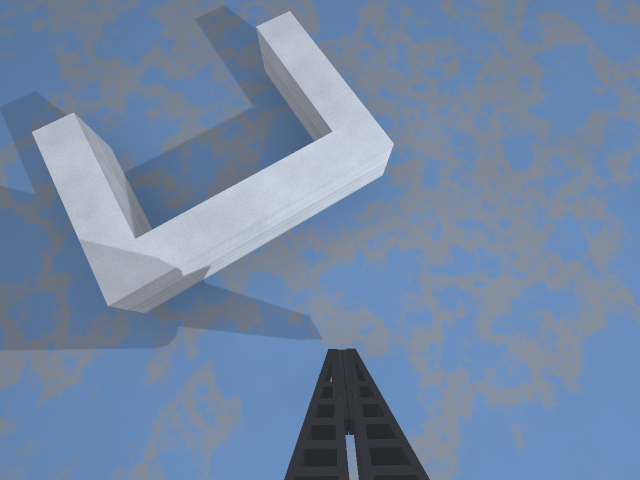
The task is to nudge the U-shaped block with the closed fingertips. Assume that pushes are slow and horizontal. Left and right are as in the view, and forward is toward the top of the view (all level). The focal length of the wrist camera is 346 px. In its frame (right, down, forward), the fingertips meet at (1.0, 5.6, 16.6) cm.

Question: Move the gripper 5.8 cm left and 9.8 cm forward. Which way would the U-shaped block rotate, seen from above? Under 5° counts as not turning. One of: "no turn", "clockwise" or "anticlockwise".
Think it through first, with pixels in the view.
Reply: The push goes from (341, 356) to (235, 173).
In the view, it goes mostly up.
The center of mass is at (232, 174).
The push's line passes through the center of mass.
Pushing up, through the center of mass, slides it with almost no turn.
Answer: no turn

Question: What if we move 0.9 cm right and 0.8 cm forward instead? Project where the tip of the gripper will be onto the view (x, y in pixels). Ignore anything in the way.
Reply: (360, 339)

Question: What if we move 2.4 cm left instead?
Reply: (291, 356)
